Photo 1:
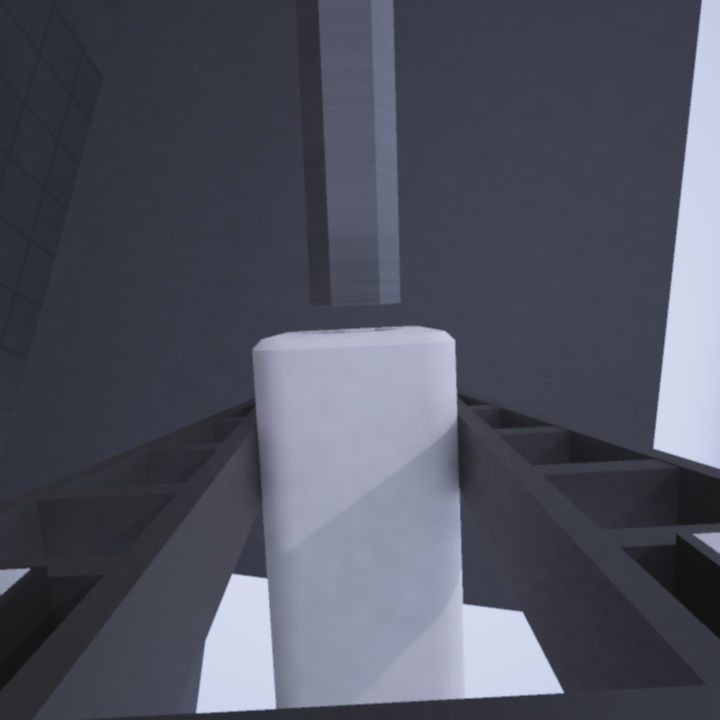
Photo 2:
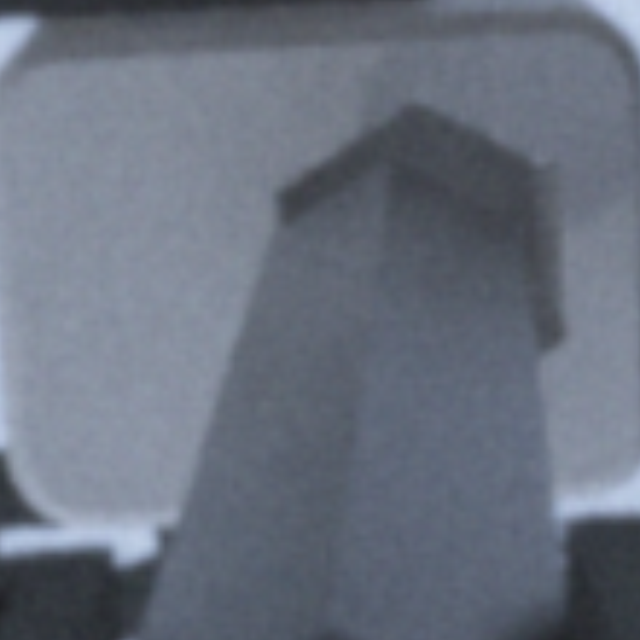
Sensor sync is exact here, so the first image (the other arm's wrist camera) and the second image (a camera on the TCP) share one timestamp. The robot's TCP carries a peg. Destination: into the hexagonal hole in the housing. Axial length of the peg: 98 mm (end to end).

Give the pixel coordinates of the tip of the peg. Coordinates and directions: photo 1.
(355, 304)
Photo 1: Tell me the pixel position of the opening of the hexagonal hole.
(350, 331)
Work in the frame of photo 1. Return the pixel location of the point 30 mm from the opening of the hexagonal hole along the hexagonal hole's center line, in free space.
(343, 186)
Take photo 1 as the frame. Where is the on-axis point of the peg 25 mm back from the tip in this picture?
(350, 178)
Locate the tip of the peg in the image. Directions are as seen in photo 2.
(399, 300)
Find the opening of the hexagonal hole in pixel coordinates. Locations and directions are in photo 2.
(425, 262)
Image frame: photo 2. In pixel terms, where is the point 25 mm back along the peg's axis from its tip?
(391, 388)
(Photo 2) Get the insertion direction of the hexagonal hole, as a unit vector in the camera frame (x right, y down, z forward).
[-0.04, -0.22, 0.97]
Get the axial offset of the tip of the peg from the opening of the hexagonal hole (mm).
6
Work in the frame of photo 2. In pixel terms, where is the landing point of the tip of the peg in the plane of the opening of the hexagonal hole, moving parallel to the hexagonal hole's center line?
(396, 284)
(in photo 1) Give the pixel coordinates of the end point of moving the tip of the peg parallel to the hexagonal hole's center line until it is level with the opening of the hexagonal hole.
(356, 331)
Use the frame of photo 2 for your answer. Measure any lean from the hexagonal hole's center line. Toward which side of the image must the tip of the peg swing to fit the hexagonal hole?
Left
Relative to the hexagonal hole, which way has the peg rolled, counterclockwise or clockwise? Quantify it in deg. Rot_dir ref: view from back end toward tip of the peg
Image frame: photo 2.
0°
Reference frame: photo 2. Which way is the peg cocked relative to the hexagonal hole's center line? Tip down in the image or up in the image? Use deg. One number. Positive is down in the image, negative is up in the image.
-1
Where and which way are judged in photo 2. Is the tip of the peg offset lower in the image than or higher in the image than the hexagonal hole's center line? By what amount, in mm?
1 mm lower
